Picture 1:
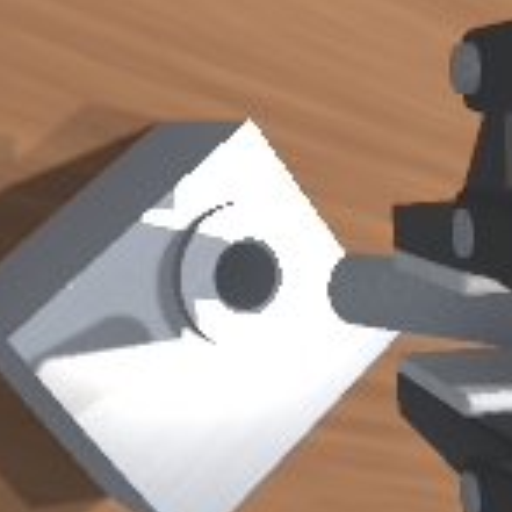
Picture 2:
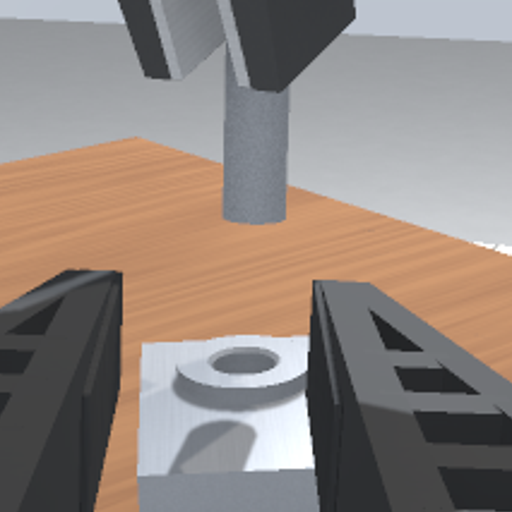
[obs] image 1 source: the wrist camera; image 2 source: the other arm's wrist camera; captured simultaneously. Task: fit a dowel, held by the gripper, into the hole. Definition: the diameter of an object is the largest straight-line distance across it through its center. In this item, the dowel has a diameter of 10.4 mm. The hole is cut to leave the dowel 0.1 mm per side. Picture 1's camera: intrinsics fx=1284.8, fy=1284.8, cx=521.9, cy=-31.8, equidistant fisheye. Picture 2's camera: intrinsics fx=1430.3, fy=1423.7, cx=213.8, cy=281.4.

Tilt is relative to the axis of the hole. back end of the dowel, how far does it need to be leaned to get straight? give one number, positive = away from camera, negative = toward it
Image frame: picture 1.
-6°

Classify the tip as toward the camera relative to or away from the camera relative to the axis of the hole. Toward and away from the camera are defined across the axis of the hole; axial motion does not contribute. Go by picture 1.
Away

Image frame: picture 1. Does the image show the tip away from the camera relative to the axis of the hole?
Yes

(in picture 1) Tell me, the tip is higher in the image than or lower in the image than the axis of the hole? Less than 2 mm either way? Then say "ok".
ok

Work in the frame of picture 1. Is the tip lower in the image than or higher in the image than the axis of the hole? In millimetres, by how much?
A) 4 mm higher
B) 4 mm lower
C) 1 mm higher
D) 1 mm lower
C

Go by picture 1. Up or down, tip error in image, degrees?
Down 2°

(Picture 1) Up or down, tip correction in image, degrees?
Up 2°
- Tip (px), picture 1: [357, 287]
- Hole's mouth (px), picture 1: [247, 276]
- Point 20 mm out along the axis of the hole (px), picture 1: [315, 290]
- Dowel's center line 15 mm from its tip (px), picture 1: [429, 296]
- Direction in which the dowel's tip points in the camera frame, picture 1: [-0.72, 0.11, 0.68]
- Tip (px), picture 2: [254, 217]
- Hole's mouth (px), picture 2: [243, 360]
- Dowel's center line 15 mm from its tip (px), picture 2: [256, 126]
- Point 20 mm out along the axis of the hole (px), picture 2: [240, 246]
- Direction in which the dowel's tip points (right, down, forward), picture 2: [-0.02, 0.97, 0.25]
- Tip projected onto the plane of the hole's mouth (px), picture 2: [257, 350]
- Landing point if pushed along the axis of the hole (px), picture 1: [273, 272]

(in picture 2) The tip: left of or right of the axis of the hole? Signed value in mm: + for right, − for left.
2
